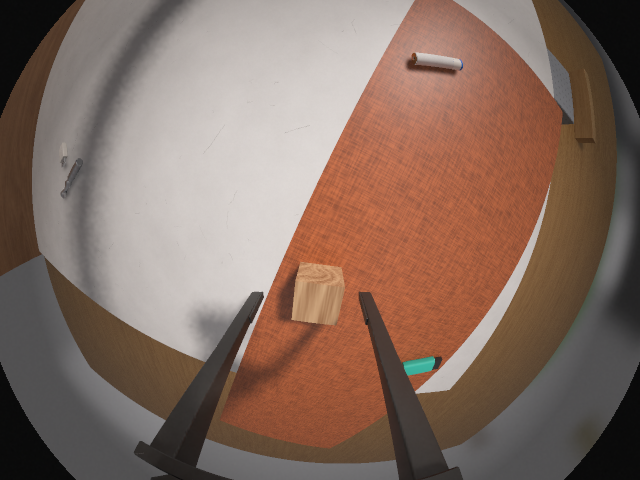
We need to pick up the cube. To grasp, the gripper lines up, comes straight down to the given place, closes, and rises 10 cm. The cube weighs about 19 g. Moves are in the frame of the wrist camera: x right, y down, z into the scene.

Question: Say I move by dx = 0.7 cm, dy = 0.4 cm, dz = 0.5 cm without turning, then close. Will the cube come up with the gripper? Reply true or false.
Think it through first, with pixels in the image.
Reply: Open fingertips: (275, 299) and (367, 298)
Their height above the table: 2.4 cm
Way in: clear.
The fingers overlap it by 0.8 cm from their tips.
Width at the pads: 3.2 cm
Once gripped, the pads press on it about 10° from head-on.
Weight: about 19 g
Center of mass: (317, 292), 0.1 cm horizontally from the middle of where it's gripped
The pads can hold that.
Answer: true
